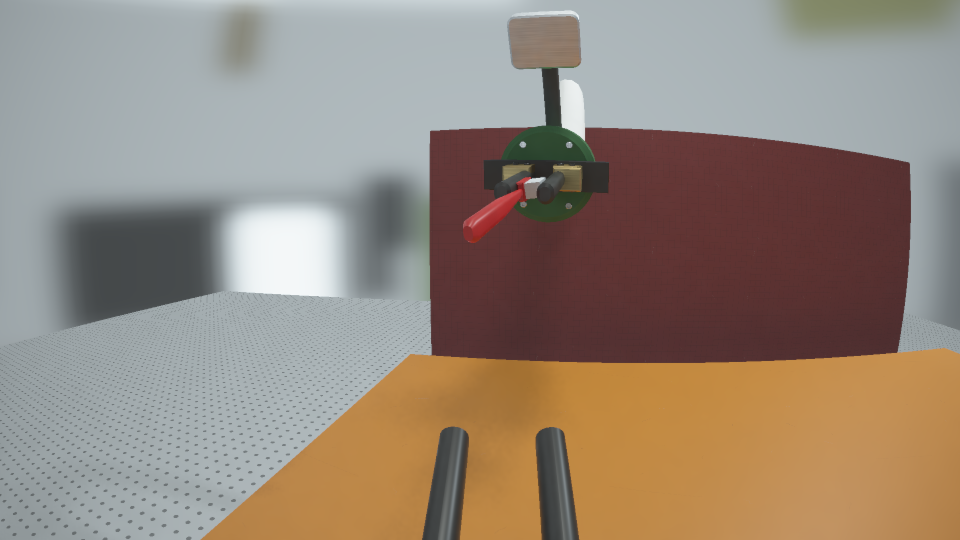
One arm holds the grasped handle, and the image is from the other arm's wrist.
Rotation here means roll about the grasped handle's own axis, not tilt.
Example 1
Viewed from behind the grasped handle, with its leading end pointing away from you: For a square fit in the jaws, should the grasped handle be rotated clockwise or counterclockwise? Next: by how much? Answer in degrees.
Counterclockwise, 8°
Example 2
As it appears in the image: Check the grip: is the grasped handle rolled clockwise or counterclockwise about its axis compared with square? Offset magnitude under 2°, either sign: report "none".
Counterclockwise
